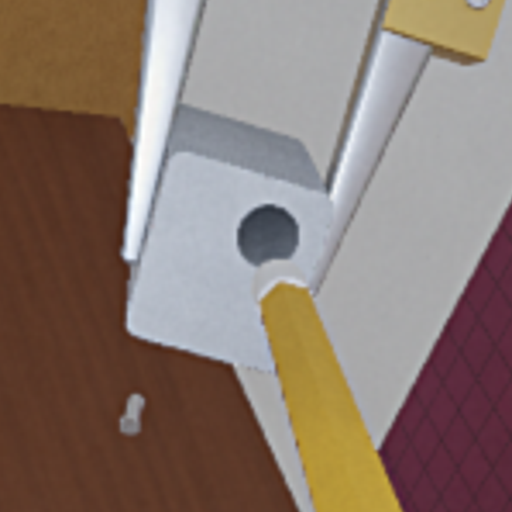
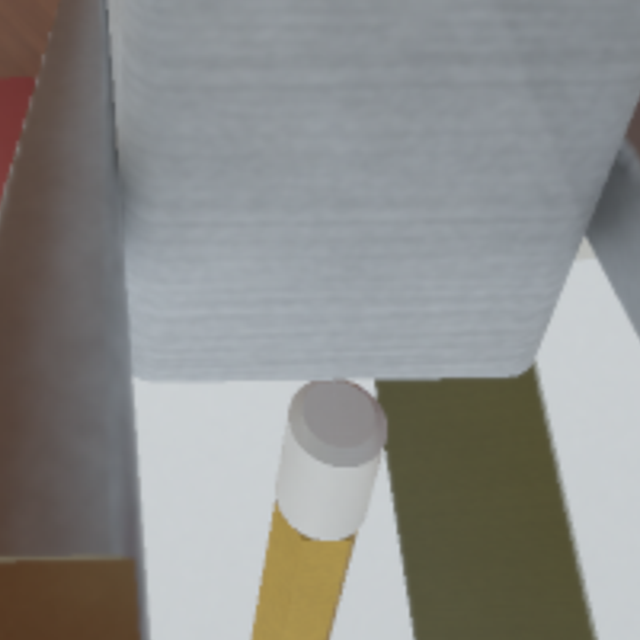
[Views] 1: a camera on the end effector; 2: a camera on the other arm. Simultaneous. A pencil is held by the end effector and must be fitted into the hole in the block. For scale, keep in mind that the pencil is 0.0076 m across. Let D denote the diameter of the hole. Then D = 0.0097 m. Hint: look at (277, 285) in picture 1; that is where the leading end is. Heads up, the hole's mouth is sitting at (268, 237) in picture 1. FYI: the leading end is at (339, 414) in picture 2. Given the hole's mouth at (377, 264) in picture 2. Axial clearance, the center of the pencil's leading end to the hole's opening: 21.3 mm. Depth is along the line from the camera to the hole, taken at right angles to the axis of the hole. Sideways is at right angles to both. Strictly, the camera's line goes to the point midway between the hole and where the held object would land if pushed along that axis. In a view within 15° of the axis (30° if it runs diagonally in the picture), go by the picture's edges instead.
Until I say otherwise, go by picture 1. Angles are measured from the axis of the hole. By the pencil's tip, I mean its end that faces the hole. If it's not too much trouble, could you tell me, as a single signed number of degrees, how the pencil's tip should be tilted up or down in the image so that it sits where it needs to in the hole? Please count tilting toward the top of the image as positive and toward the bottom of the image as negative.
+2°
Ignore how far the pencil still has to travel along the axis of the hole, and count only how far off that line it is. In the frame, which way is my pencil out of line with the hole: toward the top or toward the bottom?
bottom
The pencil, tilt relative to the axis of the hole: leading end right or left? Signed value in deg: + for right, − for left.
0
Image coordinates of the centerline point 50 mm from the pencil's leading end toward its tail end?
(315, 396)
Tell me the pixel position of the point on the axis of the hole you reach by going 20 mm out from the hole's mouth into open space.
(277, 271)
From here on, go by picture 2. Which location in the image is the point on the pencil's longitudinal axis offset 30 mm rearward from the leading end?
(299, 596)
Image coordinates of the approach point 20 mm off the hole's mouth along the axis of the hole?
(338, 423)
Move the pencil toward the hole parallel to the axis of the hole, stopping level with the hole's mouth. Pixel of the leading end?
(379, 244)
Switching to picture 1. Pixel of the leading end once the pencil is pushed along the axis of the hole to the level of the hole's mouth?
(267, 247)
